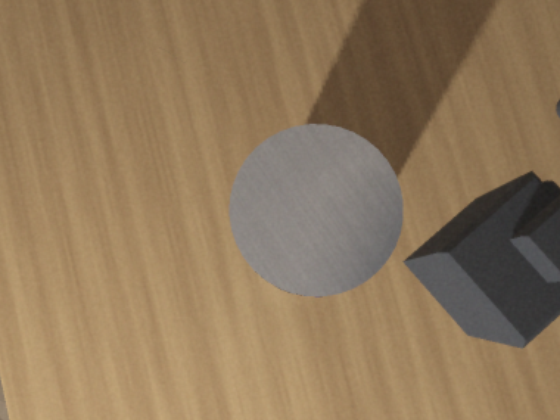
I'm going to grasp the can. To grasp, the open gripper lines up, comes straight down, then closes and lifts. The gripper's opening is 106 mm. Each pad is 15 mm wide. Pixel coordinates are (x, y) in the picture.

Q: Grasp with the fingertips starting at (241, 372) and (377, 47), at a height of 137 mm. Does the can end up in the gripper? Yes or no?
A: No
